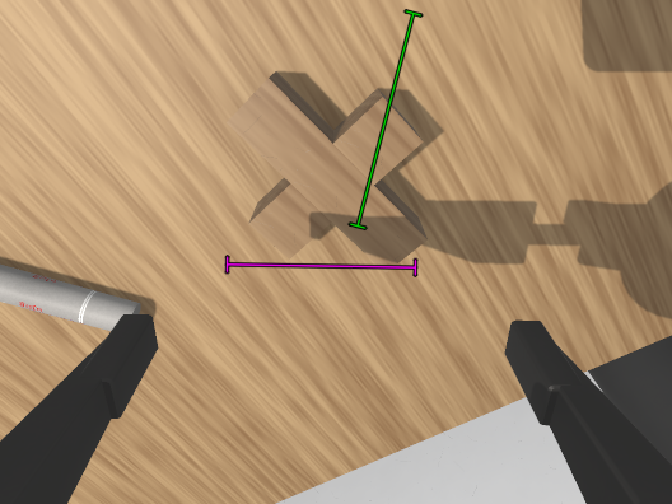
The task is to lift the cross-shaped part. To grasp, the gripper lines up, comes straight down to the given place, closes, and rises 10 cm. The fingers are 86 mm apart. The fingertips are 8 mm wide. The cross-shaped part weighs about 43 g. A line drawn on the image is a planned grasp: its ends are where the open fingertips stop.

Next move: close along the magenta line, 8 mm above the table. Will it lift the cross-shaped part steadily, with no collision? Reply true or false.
false
